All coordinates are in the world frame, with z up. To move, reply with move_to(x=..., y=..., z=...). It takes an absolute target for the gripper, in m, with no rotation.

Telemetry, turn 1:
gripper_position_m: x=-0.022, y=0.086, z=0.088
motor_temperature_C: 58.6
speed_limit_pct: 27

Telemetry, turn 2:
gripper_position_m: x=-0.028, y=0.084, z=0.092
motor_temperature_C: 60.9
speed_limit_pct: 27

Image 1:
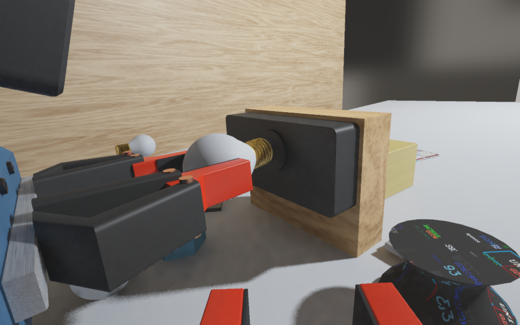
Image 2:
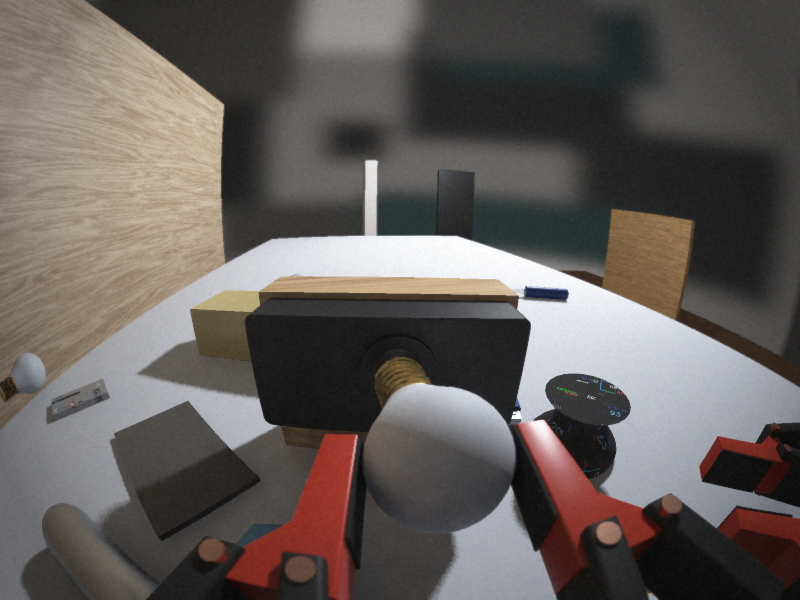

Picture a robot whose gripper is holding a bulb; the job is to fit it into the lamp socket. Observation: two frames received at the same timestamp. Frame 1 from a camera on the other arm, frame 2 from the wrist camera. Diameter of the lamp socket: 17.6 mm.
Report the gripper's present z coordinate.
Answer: 0.092 m
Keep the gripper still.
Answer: move_to(x=-0.028, y=0.084, z=0.092)
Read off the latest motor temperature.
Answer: 60.9 C
